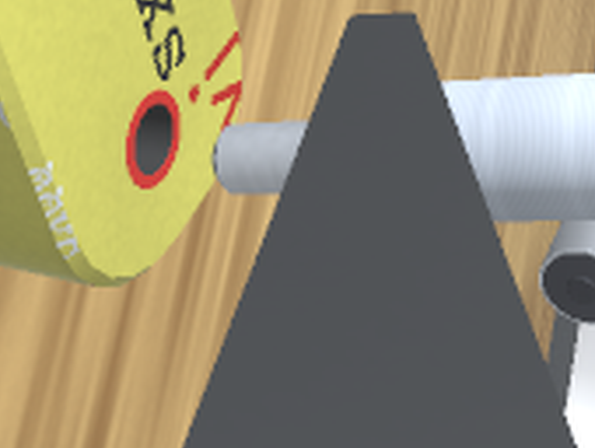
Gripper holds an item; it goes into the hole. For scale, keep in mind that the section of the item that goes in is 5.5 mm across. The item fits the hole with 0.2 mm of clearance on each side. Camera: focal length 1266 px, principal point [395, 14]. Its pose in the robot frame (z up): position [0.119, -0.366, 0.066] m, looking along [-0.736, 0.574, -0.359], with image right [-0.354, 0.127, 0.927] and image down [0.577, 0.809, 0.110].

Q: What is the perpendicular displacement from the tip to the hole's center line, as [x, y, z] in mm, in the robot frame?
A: [-0.9, 0.0, 0.0]
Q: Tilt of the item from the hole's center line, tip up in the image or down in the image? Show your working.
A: Tip at [224, 159]
20 mm back along its center line: [465, 151]
If it were straight, that would be at [466, 201]
The difference has a component of 49.1 px up in the image
At about 13.86 px/mm, that's 49.1 / 13.86 = 3.5 mm
Its back end leans asin(3.5 / 20) = 10° that way, so its tip points down in the image
Answer: down
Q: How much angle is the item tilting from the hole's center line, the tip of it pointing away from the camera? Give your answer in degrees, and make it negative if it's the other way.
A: +3
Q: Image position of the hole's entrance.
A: [153, 139]
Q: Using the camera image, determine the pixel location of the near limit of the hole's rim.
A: [134, 135]
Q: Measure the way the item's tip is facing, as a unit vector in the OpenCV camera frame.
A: [-0.92, 0.07, 0.37]
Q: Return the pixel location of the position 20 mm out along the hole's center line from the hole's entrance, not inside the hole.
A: [381, 177]
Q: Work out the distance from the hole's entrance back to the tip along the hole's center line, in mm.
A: 7.0 mm
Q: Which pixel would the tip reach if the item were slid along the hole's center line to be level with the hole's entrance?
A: [148, 146]
